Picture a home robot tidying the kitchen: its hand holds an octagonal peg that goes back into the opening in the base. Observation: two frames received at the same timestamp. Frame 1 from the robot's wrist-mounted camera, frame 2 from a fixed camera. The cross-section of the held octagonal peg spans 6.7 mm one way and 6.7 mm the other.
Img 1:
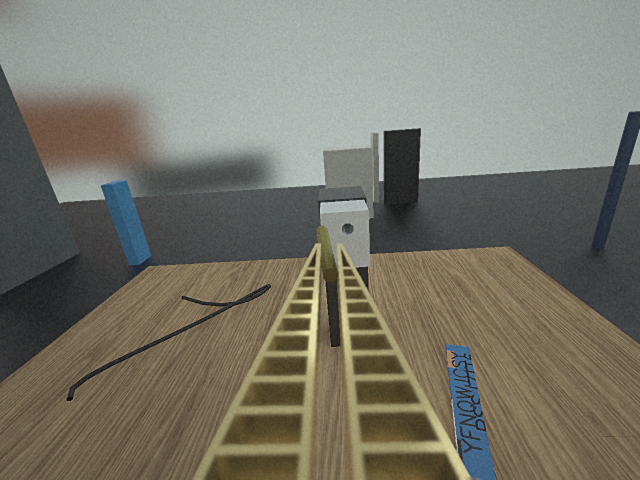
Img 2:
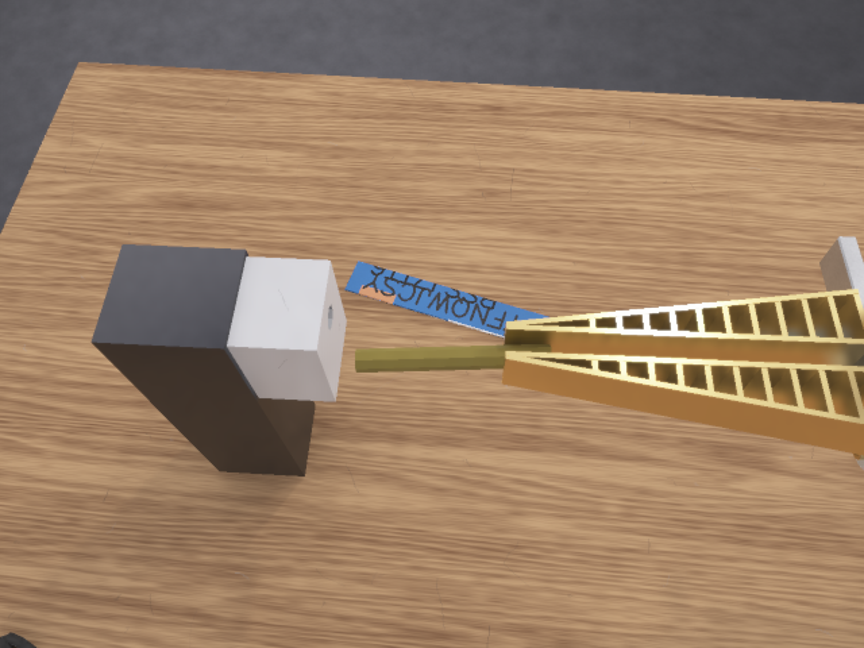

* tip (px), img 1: (322, 230)
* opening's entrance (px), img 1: (347, 228)
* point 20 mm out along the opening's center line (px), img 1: (349, 240)
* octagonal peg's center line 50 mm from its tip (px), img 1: (328, 265)
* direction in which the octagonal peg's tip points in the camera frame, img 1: [-0.09, -0.37, 0.92]
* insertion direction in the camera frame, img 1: [-0.01, -0.38, 0.92]
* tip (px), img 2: (356, 360)
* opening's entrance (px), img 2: (330, 317)
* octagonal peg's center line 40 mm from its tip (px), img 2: (486, 357)
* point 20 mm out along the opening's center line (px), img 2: (391, 320)
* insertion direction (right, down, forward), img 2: [-1.00, -0.05, 0.05]
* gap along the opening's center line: 11 mm
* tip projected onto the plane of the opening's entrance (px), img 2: (321, 359)
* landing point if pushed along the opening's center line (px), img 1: (322, 225)
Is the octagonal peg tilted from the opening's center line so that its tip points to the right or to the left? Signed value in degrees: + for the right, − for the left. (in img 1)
-5
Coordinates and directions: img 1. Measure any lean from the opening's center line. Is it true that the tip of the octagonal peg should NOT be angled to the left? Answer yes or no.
yes
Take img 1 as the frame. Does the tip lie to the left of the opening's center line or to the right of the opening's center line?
left
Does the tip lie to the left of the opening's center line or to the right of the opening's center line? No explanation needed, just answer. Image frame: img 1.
left
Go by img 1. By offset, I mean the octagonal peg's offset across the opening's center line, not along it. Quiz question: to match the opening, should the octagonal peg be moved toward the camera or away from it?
Away from it
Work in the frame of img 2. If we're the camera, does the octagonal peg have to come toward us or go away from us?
away from us
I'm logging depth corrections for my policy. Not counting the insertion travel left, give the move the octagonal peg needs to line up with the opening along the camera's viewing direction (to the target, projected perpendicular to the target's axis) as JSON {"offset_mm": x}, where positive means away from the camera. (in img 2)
{"offset_mm": 11}
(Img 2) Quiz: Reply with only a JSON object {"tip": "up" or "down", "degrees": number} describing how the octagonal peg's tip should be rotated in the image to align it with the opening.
{"tip": "up", "degrees": 4}
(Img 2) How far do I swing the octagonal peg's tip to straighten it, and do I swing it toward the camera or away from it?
2°, away from the camera
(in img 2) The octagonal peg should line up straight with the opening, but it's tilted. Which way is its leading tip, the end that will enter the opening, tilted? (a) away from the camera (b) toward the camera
b
